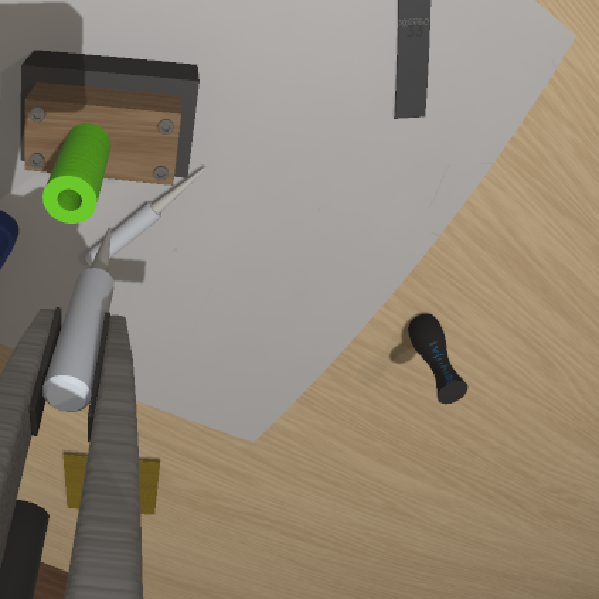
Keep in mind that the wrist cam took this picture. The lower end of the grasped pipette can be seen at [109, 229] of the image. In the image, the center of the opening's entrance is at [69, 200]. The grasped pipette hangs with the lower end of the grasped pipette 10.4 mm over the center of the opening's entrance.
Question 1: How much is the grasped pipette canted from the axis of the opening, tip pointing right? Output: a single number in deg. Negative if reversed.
2

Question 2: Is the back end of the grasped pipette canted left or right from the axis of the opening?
left

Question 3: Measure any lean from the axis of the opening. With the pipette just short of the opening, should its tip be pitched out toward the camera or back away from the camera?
Out toward the camera

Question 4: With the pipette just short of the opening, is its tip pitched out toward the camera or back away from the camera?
Back away from the camera

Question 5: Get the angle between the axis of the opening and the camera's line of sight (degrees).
30°

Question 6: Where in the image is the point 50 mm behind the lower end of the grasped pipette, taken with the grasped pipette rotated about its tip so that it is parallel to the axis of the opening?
[89, 331]

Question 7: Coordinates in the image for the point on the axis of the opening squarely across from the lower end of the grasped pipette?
[64, 215]

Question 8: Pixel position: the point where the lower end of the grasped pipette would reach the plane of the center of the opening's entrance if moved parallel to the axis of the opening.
[112, 212]

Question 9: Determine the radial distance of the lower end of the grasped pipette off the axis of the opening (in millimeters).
15.0 mm
